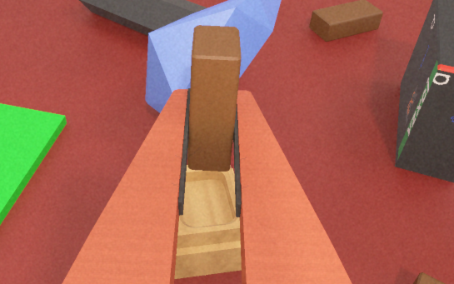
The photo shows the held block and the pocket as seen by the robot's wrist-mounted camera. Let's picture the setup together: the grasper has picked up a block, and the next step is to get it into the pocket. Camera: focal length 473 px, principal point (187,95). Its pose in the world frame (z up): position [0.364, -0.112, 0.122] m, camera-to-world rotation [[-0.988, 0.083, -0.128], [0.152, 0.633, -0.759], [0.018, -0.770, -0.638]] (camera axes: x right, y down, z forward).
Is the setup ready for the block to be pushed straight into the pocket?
Not yet. Swing the block's tail end 5.3° nearer to the camera, pivoting on its lower end. Turn it 11.9° anticlockwise, as seen from its tail end. Then slide it straight in.
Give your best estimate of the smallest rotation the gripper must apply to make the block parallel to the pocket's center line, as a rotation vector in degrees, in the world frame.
[-5, 1, 0]
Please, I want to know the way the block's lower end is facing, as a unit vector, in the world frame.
[0.02, 0.09, -1.00]
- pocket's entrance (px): (205,194)
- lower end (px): (209,151)
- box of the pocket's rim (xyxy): [175, 166, 238, 225]
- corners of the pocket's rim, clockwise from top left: (175,171), (223,166), (238,219), (184,225)
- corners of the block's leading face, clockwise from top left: (192,133), (227,135), (227,171), (189,169)
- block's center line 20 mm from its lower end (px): (213,84)
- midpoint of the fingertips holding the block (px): (211,95)
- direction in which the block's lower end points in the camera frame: [-0.02, 0.82, 0.56]
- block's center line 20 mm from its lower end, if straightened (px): (213,89)
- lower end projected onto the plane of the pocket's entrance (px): (206,197)
